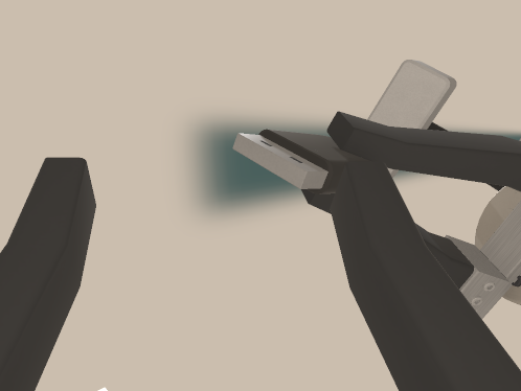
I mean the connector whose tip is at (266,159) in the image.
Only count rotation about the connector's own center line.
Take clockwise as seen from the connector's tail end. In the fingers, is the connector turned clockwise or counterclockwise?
Clockwise
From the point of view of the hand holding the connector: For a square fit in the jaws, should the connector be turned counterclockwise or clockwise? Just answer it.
Counterclockwise
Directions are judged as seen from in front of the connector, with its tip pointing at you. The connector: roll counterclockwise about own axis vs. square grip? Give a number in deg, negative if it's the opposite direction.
9.6
